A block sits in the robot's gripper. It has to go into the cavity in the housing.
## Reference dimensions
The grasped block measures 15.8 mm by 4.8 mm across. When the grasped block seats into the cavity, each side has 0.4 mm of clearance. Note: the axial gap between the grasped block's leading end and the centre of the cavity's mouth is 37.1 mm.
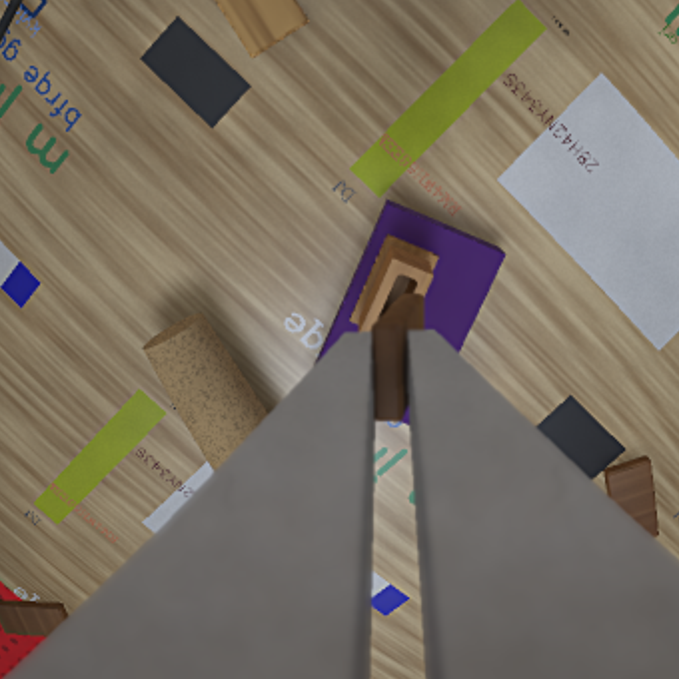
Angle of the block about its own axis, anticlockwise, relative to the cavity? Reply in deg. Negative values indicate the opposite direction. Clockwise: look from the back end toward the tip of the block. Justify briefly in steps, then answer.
Across its tip, its midline runs from (404, 332) to (420, 332)
Matched to the cavity, that would run from (405, 329) to (420, 335)
So it's rolled about 25° anticlockwise
Final answer: 25
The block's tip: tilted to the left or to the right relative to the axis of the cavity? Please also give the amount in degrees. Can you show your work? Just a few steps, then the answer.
Tip at (412, 332)
30 mm back along its center line: (389, 369)
If it were straight, that would be at (422, 392)
The difference has a component of 29.4 px to the left
At about 6.31 px/mm, that's 29.4 / 6.31 = 4.7 mm
Its back end leans asin(4.7 / 30) = 9° that way, so its tip points to the right
Final answer: Right, 9°
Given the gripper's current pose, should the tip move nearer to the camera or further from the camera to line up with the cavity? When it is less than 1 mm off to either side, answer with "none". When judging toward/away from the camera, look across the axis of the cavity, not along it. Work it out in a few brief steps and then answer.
Tip at (412, 332), cavity at (395, 306)
Gap along the axis ≈ 37.1 mm
Pushed straight in, it lands at (405, 284)
Its miss has a component of 20.6 px nearer to the camera
Scale that way ≈ 3.83 px/mm
Offset = 20.6 / 3.83 = 5.4 mm
Final answer: Further
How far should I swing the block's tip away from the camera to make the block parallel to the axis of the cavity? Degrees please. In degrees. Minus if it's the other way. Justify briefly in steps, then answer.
Tip at (412, 332)
30 mm back along its center line: (389, 369)
If it were straight, that would be at (422, 392)
The difference has a component of 25.4 px nearer to the camera
At about 5.76 px/mm, that's 25.4 / 5.76 = 4.4 mm
Its back end leans asin(4.4 / 30) = 8° that way, so its tip points further from the camera
Final answer: -8
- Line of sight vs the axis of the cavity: 17°
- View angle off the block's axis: 13°
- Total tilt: 12°
